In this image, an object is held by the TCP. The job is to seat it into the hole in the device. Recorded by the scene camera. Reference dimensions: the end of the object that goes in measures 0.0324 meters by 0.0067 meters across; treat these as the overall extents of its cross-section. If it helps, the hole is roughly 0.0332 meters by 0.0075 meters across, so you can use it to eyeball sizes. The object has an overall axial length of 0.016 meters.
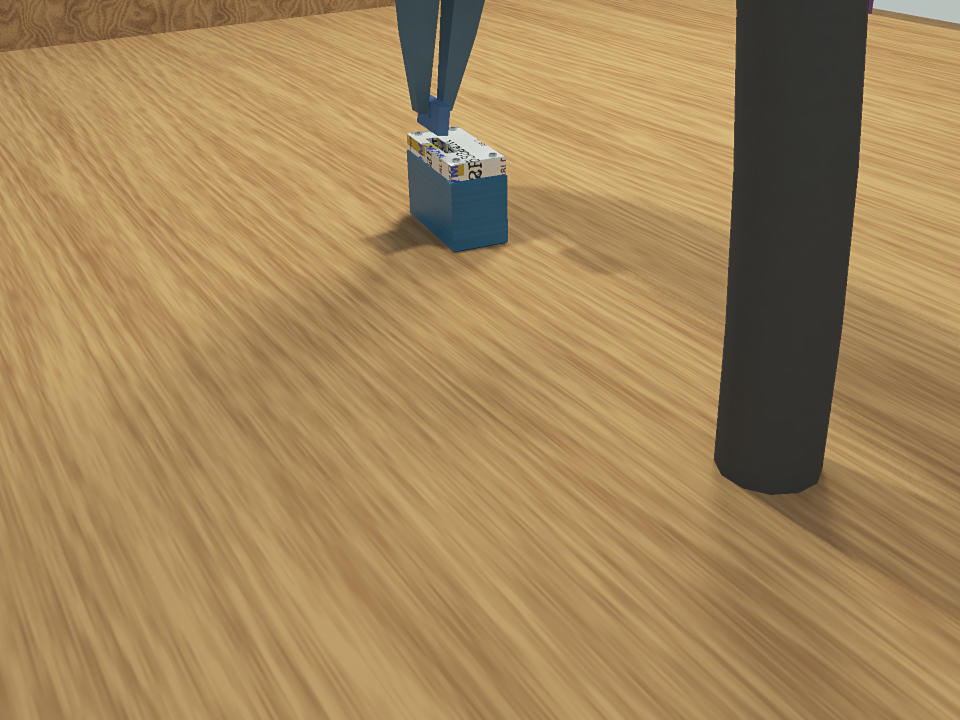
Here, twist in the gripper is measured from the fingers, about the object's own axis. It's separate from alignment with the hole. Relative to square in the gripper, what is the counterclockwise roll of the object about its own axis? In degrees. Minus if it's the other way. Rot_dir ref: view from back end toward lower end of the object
-11
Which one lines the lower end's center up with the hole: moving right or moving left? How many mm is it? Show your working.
Lower end at (432, 129), hole at (441, 145)
Gap along the axis ≈ 10.7 mm
Pushed straight in, it lands at (433, 147)
Its miss has a component of 8.6 px left
Scale that way ≈ 1.74 px/mm
Offset = 8.6 / 1.74 = 4.9 mm
Answer: Right, 4.9 mm
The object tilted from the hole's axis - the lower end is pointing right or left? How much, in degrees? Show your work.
Lower end at (432, 129)
10 mm back along its center line: (433, 111)
If it were straight, that would be at (431, 111)
The difference has a component of 2.1 px right
At about 1.78 px/mm, that's 2.1 / 1.78 = 1.2 mm
Its back end leans asin(1.2 / 10) = 7° that way, so its lower end points left
Answer: Left, 7 degrees
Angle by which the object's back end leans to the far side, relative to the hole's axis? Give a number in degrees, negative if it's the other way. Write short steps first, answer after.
Lower end at (432, 129)
10 mm back along its center line: (433, 111)
If it were straight, that would be at (431, 111)
The difference has a component of 0.2 px to the far side
At about 0.47 px/mm, that's 0.2 / 0.47 = 0.4 mm
Its back end leans asin(0.4 / 10) = 2° that way, so its lower end points to the near side
Answer: 2
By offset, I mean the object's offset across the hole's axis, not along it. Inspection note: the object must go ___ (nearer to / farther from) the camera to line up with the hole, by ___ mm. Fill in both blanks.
Farther from, 3.9 mm
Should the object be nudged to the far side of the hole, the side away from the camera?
Yes
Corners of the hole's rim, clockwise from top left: (425, 138), (437, 137), (458, 152), (446, 153)
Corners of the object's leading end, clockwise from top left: (416, 122), (427, 122), (448, 136), (437, 136)
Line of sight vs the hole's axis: 73 degrees
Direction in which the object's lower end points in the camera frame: [-0.10, 0.90, 0.43]
